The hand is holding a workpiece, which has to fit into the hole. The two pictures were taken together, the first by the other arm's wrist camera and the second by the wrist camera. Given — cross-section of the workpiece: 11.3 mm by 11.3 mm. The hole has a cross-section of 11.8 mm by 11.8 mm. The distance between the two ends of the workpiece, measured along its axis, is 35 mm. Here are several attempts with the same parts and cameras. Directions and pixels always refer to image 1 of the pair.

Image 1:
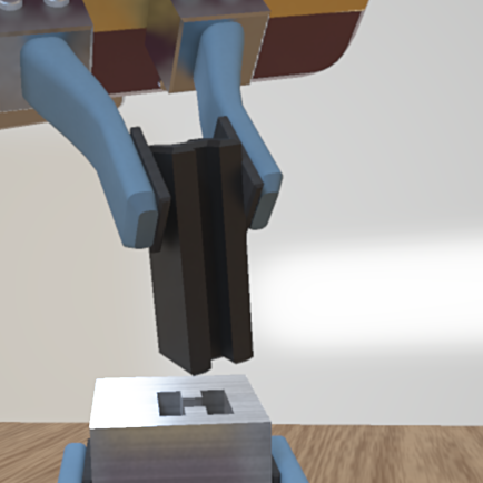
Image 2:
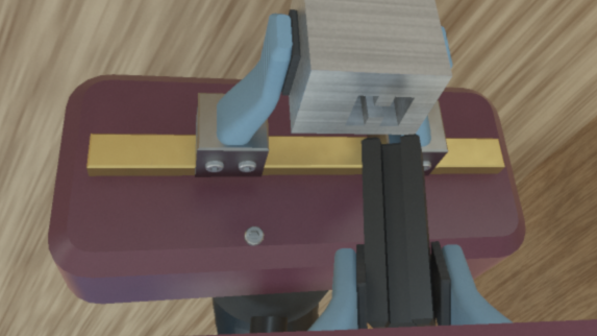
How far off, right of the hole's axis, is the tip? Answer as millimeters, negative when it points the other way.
2.1

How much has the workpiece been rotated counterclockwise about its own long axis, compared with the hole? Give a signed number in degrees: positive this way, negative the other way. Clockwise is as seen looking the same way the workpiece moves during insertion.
23

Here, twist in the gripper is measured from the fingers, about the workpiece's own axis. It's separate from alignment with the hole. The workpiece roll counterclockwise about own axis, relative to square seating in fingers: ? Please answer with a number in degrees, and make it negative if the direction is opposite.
8

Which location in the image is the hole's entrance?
(193, 402)

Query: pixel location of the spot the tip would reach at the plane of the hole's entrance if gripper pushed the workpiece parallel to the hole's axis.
(206, 402)

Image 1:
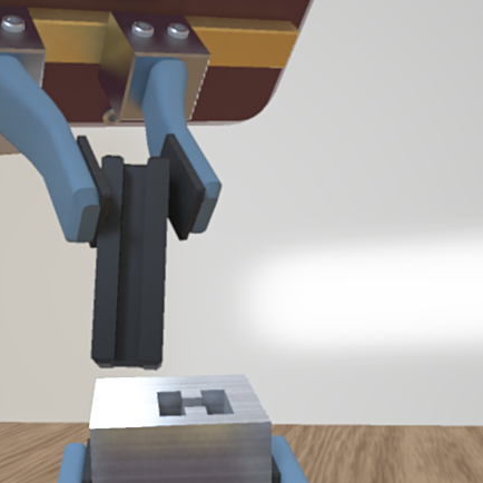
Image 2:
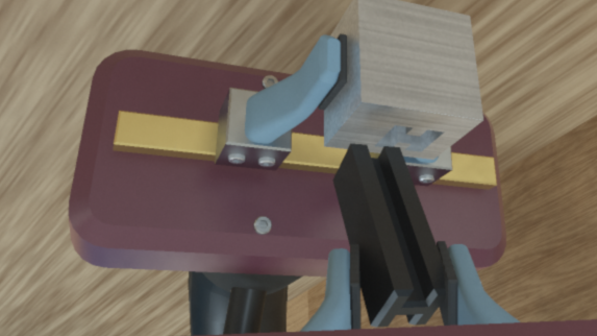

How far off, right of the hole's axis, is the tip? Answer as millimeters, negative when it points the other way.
-10.7

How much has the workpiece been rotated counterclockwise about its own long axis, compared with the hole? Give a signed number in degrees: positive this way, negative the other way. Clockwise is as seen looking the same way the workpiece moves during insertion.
-2

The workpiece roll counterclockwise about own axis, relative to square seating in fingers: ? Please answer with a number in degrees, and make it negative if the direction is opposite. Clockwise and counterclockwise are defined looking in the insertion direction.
-22

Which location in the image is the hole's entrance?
(193, 402)

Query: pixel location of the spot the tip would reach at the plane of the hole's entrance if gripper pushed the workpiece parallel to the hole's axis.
(128, 404)

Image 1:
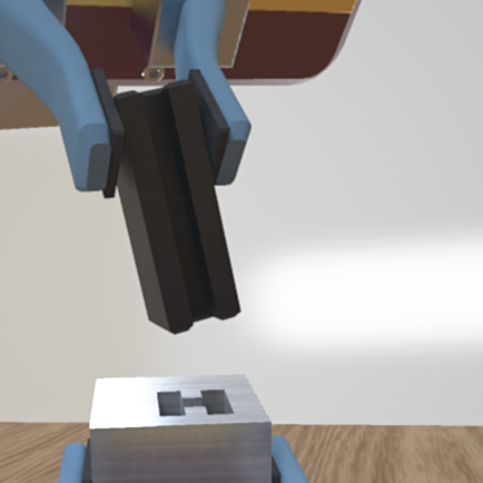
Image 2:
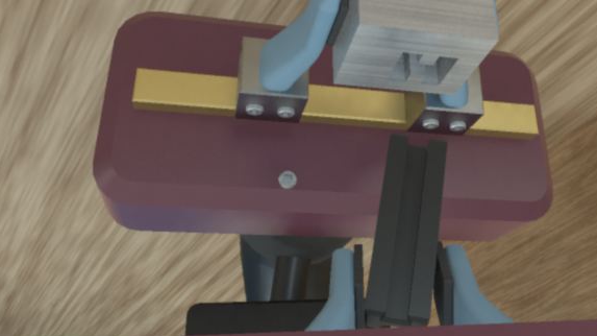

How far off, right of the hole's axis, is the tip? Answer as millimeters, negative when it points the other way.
0.4

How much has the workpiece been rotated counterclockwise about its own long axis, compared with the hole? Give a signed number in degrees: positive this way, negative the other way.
15

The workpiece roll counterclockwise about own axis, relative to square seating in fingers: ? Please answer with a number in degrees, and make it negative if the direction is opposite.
0

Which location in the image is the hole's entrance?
(193, 402)

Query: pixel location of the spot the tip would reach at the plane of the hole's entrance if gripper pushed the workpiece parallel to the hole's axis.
(195, 414)

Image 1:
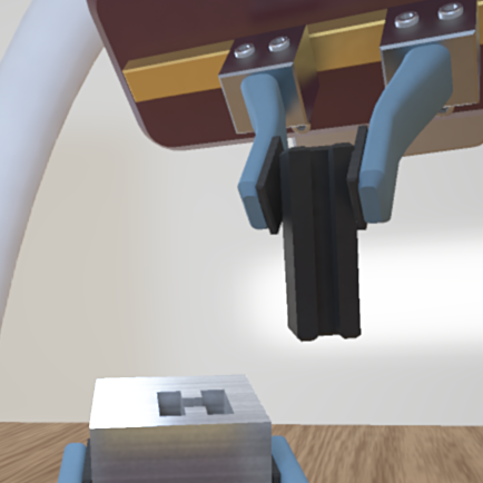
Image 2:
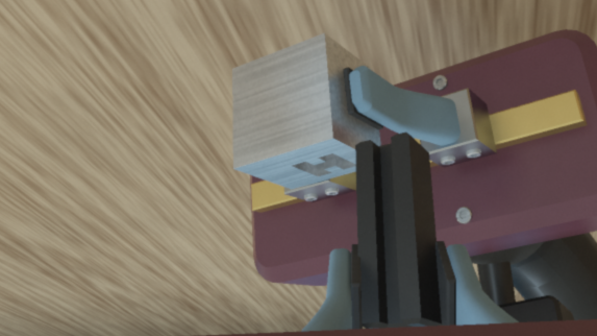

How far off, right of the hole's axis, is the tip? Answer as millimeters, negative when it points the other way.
22.4

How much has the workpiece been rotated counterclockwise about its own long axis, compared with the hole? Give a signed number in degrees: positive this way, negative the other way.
-4

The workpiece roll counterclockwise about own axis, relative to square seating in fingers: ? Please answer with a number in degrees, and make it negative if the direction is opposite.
25

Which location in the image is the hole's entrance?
(193, 402)

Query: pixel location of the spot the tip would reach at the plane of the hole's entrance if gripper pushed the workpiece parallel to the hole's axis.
(322, 367)
